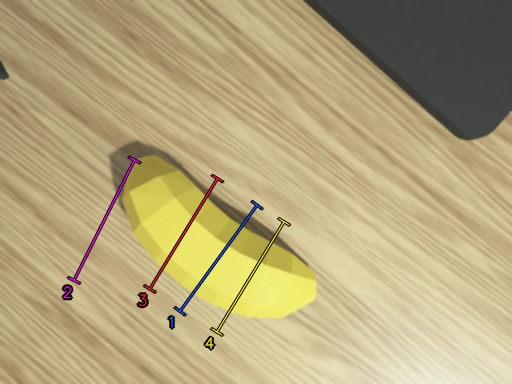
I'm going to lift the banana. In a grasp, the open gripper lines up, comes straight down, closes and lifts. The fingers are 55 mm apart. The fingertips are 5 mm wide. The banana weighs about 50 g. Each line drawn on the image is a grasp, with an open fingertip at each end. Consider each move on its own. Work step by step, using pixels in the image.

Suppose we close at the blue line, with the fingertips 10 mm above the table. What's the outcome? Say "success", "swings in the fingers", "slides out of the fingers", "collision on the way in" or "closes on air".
Open fingertips: [180, 311] and [257, 205]
Way in: clear.
The fingers overlap it by 19 mm from their tips.
Width at the pads: 33 mm
Once gripped, the pads press on it head-on.
Weight: about 50 g
Center of mass: [210, 246], 6 mm horizontally from the middle of where it's gripped
The pads can hold that.
Answer: success

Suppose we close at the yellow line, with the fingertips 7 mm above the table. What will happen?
Open fingertips: [216, 331] and [284, 221]
Way in: clear.
The fingers overlap it by 22 mm from their tips.
Width at the pads: 32 mm
Once gripped, the pads press on it about 5° from head-on.
Weight: about 50 g
Center of mass: [210, 246], 22 mm horizontally from the middle of where it's gripped
The pads can hold that.
Answer: It's held firmly, and lifts cleanly.
